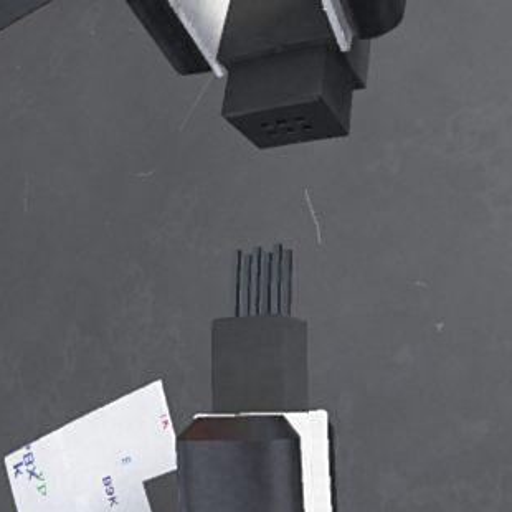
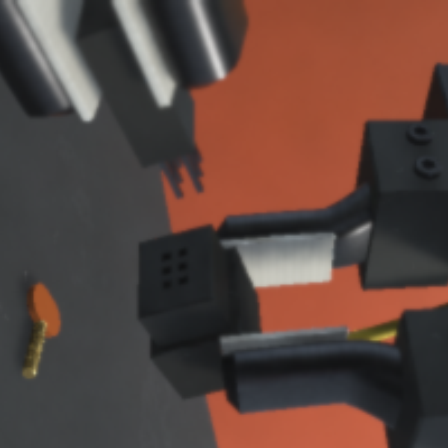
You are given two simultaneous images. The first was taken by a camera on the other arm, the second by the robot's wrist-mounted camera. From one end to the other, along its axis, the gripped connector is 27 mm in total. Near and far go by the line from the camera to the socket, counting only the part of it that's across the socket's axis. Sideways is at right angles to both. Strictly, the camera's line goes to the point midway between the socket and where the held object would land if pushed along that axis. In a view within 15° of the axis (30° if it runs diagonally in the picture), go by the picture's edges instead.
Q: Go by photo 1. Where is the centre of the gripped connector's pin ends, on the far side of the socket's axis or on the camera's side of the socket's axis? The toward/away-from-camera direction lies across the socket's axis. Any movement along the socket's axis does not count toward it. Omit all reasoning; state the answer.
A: Camera's side
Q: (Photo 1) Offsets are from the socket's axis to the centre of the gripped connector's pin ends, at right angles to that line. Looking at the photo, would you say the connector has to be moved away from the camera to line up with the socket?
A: Yes
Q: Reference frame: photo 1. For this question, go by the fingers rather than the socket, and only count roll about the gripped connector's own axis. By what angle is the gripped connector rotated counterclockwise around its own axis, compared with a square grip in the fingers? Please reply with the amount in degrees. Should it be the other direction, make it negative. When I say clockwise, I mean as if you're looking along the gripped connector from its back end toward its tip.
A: 11
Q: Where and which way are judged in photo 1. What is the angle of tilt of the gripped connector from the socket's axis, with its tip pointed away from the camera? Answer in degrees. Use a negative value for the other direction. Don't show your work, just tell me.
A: 0
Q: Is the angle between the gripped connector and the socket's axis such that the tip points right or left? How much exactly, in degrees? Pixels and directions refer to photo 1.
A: 0 degrees
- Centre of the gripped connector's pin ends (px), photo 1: (262, 249)
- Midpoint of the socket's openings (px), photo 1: (286, 126)
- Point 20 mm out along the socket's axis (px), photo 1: (274, 271)
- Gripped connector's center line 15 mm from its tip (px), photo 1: (260, 389)
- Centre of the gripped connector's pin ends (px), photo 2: (190, 178)
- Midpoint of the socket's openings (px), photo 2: (174, 268)
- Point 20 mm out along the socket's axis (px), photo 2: (122, 179)
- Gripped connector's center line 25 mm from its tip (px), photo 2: (115, 18)
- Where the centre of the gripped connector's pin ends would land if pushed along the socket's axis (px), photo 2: (233, 268)
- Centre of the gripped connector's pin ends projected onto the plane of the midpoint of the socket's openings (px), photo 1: (278, 92)
